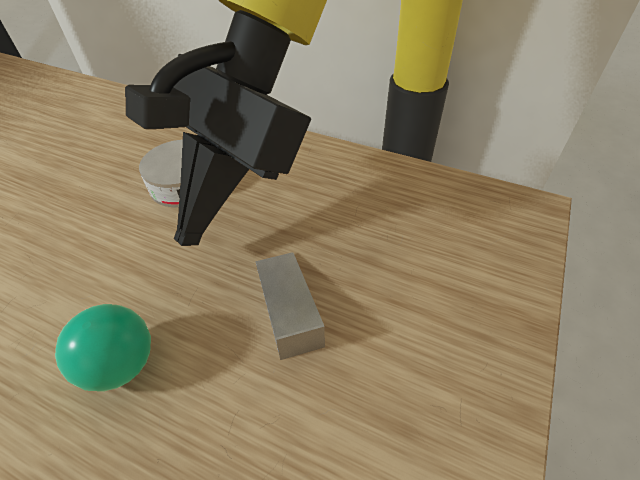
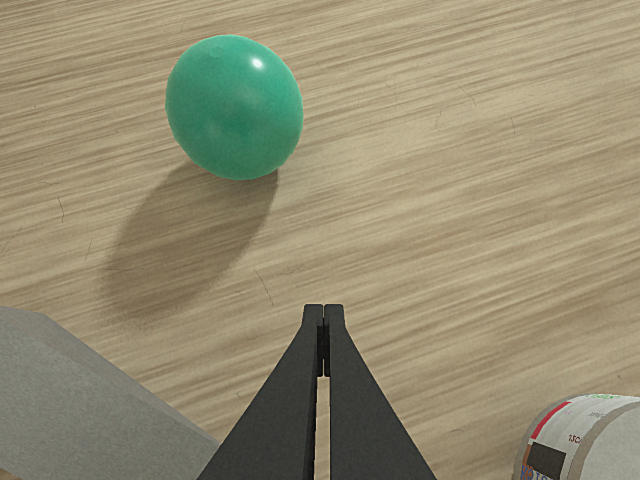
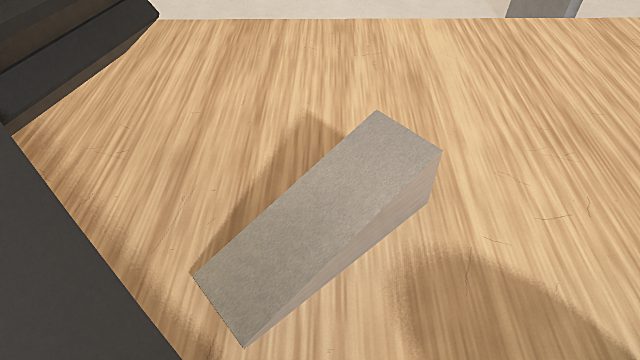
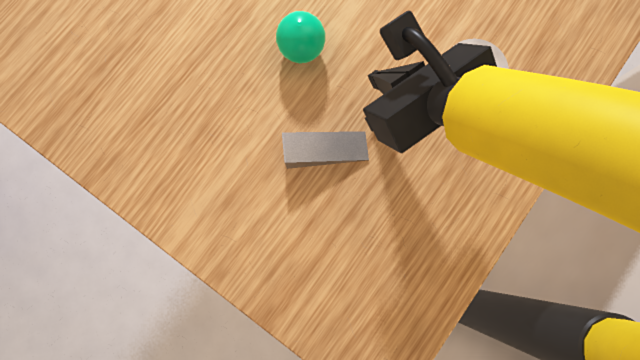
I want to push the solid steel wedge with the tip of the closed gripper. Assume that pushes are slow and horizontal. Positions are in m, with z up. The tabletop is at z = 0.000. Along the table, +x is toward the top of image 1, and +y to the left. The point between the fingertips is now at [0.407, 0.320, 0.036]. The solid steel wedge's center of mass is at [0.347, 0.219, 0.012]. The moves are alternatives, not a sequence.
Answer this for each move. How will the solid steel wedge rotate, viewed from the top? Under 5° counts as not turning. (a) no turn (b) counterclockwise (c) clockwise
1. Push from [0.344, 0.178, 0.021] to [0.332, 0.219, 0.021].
c
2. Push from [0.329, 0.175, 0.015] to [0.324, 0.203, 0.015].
c
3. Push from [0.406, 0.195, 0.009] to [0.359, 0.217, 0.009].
b
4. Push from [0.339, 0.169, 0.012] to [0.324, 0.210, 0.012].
c
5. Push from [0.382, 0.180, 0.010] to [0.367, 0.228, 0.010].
b
